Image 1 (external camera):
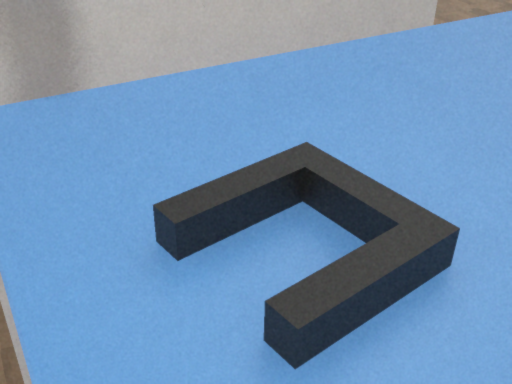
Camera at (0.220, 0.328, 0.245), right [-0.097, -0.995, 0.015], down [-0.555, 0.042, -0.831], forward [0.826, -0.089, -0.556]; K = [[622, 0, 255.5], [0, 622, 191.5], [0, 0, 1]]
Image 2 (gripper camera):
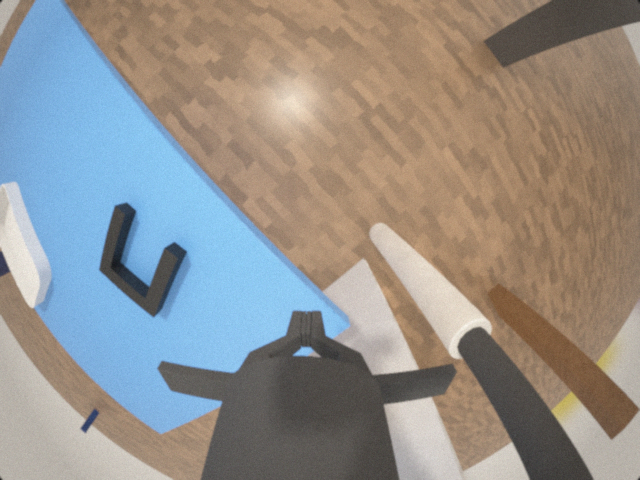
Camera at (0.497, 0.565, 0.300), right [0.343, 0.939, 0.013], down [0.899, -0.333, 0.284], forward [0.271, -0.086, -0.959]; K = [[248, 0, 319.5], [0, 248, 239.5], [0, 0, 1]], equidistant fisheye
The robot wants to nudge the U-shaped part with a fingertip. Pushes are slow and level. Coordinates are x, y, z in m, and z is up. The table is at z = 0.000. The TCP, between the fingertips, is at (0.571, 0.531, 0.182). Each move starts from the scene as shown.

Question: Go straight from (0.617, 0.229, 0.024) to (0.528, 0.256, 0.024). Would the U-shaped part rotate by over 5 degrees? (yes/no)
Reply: yes

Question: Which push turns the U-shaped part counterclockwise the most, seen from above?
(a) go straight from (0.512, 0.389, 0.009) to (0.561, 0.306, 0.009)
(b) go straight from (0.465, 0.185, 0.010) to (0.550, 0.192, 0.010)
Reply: (b)

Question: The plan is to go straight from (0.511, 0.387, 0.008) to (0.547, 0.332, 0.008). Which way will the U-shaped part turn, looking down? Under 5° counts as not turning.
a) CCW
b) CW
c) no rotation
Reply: b
